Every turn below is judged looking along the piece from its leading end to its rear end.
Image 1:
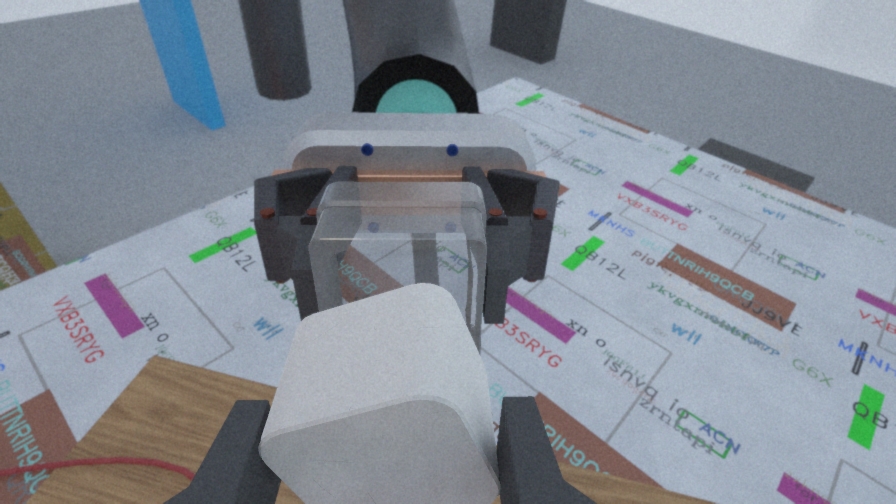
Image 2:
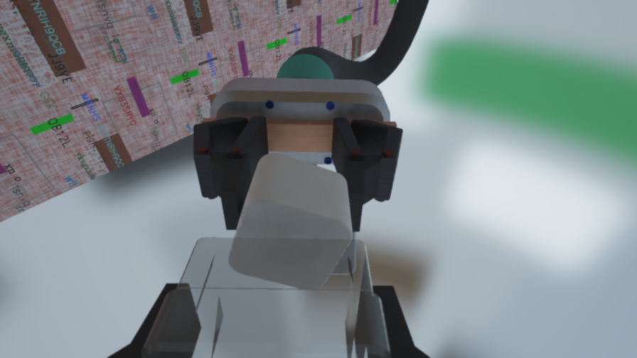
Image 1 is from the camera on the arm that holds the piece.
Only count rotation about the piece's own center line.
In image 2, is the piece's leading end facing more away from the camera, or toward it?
Toward
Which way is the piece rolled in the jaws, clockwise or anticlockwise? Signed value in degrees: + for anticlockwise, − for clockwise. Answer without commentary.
-20
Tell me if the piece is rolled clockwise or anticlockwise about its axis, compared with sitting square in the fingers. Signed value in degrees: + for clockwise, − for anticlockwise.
20
